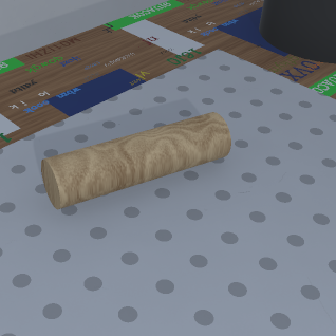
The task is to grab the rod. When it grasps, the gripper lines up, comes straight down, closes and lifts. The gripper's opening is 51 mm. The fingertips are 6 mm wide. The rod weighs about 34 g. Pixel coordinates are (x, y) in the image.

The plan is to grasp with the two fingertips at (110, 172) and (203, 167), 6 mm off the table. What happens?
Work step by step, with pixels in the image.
Way in: a finger hits the rod at (108, 146).
Answer: A finger hits the rod on the way in.
